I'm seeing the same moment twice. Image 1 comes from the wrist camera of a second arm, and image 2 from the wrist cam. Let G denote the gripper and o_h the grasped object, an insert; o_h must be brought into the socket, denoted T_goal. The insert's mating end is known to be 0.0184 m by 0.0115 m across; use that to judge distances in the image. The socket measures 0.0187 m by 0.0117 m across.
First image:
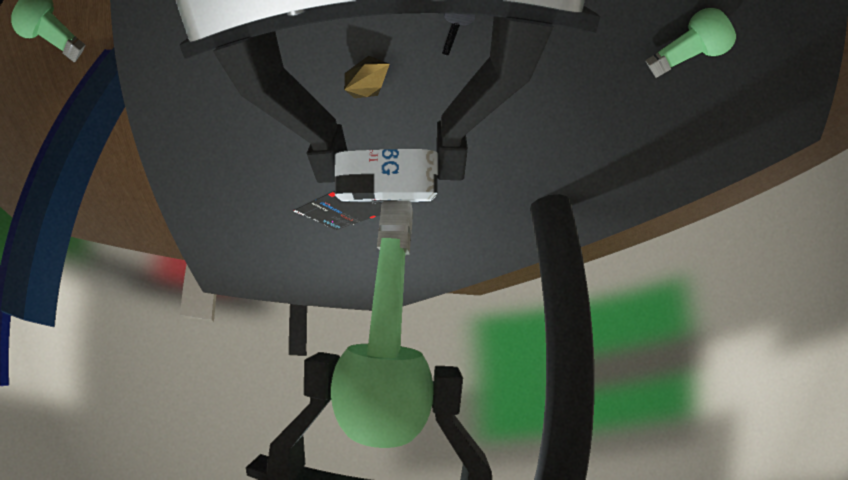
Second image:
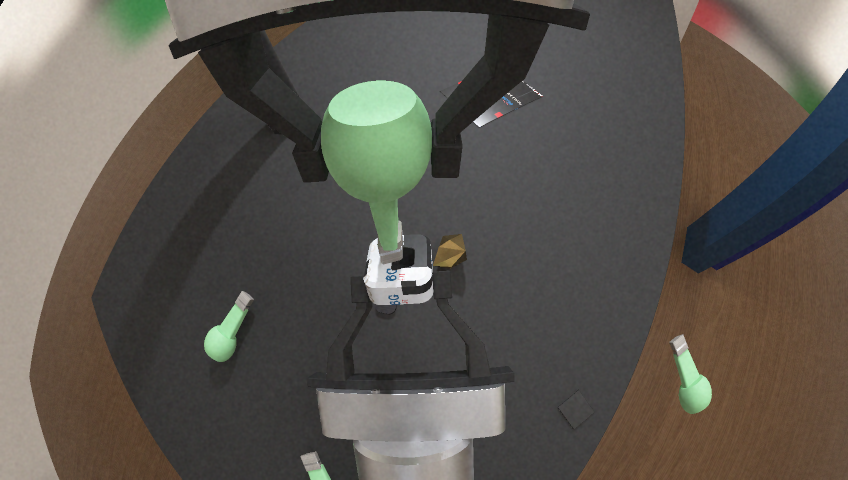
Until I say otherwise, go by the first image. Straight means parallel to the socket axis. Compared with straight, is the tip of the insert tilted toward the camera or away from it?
The tip is tilted 15° away from the camera.
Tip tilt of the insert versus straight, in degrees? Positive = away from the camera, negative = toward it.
+15°
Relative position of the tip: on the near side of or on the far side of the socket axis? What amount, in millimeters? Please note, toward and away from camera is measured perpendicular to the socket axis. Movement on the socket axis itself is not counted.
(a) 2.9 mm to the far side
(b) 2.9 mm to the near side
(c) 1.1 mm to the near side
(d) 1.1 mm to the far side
a
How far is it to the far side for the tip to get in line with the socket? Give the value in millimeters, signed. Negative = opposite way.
-2.9
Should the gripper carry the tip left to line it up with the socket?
Yes
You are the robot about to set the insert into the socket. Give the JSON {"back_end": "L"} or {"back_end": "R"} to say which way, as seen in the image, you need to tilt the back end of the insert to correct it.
{"back_end": "R"}
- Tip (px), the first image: [398, 206]
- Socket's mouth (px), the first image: [382, 200]
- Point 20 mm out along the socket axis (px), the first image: [382, 252]
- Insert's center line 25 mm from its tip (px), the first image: [391, 270]
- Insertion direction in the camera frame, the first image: [0.00, -0.99, -0.12]
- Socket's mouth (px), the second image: [403, 257]
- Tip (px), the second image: [392, 250]
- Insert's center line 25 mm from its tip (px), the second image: [388, 222]
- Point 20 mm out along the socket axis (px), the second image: [398, 227]
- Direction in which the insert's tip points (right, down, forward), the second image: [-0.02, 0.55, 0.84]
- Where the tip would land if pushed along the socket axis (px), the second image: [393, 253]
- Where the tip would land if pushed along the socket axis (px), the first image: [398, 200]
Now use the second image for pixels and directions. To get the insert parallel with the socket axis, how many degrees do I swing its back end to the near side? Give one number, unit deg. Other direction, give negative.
-17
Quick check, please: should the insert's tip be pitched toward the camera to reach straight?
Yes
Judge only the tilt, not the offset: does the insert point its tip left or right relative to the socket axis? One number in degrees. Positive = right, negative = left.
-2
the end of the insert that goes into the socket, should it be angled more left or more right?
right
